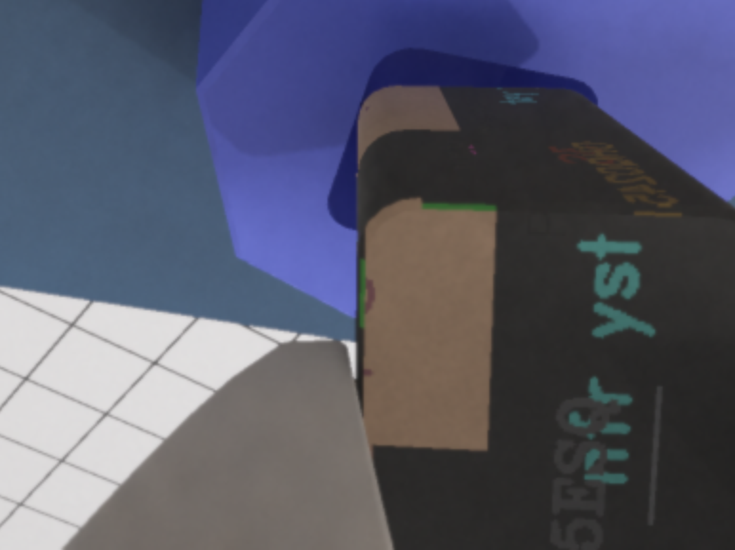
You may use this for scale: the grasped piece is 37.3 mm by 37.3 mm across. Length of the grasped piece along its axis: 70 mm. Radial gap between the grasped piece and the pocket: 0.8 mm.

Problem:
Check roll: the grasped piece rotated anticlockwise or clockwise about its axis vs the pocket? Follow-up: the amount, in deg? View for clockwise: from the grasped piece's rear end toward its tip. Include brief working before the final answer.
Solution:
Across its tip, its midline runs from (362, 197) to (586, 203)
Matched to the pocket, that would run from (366, 171) to (581, 229)
So it's rolled about 14° anticlockwise
Answer: anticlockwise, 14°

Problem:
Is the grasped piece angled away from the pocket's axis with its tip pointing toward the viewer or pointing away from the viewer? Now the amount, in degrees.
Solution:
away, 25°

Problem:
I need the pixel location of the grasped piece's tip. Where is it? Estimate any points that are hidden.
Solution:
(473, 200)

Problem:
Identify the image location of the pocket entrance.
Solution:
(458, 158)

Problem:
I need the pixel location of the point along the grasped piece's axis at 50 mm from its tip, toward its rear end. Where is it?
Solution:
(522, 317)

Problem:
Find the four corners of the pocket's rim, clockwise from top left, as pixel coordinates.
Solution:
(382, 40), (611, 85), (523, 259), (318, 224)

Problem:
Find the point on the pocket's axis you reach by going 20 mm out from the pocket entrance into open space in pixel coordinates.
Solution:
(481, 236)

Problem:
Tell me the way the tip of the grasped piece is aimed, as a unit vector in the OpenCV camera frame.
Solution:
[0.11, -0.16, 0.98]

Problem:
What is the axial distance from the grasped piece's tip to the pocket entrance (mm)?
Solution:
11.1 mm

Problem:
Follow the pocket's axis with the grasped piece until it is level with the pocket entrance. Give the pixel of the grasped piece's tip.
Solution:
(460, 158)

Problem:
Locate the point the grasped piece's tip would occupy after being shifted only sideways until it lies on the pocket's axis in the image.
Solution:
(470, 199)
